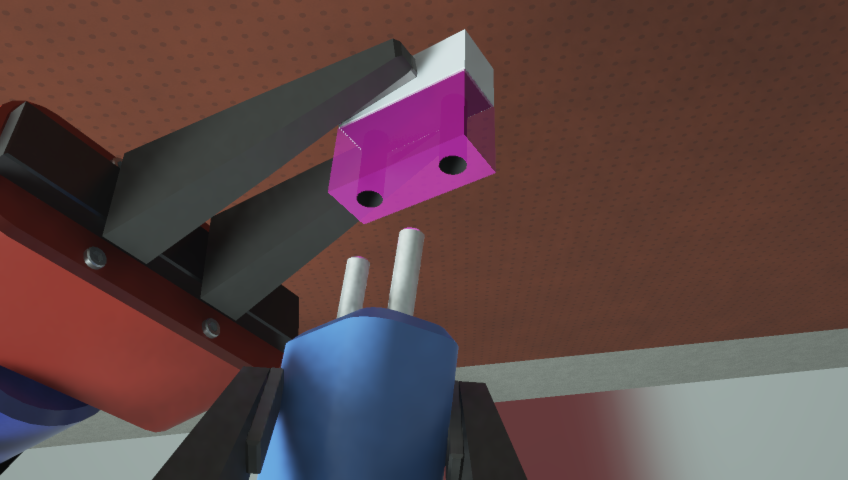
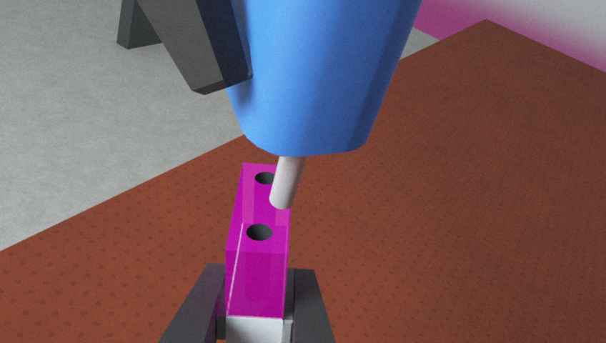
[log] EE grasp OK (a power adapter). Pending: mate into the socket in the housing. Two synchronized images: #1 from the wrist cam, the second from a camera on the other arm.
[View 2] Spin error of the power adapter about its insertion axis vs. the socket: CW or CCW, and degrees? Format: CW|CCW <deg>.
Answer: CCW 22

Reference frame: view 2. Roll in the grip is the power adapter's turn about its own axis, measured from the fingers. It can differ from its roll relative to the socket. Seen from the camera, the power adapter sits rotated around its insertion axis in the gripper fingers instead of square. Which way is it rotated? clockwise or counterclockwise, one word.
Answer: clockwise

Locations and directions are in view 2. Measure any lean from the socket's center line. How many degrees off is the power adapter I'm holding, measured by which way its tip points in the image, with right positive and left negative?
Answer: -7°

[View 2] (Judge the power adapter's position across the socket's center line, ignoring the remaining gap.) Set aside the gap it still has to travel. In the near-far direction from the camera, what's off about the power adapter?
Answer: It's too near the camera.

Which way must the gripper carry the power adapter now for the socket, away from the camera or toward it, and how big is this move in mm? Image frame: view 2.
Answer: Away from the camera, 5.1 mm.

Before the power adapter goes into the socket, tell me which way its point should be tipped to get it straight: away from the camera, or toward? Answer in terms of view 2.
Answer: Toward
